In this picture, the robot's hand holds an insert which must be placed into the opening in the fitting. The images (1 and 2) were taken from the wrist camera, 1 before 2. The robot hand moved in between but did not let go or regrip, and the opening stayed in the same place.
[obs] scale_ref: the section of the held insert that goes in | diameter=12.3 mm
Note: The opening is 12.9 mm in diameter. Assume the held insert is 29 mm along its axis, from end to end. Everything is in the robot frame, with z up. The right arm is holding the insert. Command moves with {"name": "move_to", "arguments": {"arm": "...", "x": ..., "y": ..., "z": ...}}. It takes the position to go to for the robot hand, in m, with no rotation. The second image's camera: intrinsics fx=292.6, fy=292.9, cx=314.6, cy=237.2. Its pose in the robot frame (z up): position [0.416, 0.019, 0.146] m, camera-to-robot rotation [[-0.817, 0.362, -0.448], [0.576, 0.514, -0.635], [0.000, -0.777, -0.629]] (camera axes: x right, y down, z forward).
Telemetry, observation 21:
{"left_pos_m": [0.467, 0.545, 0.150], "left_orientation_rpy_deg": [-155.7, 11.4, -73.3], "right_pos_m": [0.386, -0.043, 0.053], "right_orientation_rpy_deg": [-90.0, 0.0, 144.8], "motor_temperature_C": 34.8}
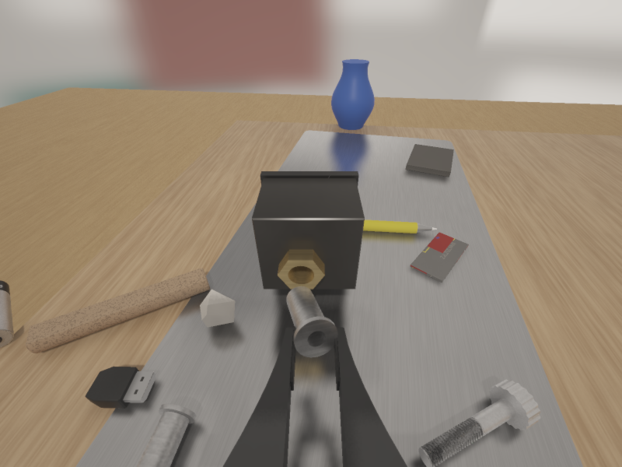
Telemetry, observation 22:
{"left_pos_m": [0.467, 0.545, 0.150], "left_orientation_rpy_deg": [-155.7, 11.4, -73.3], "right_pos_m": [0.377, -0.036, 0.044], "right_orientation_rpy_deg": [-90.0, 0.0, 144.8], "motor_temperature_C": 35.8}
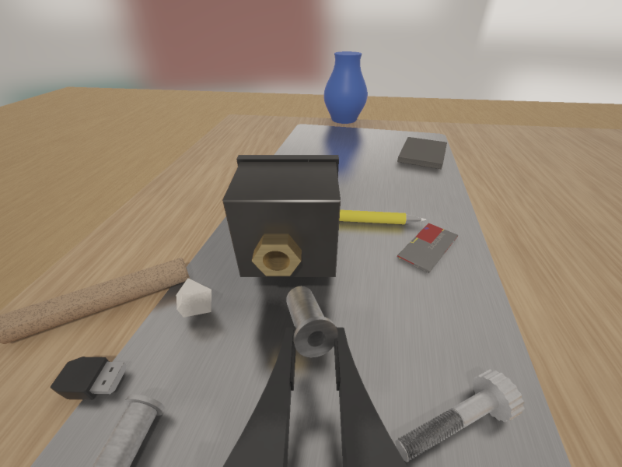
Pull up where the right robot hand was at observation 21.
[0.386, -0.043, 0.053]

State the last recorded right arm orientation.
[-90.0, 0.0, 144.8]
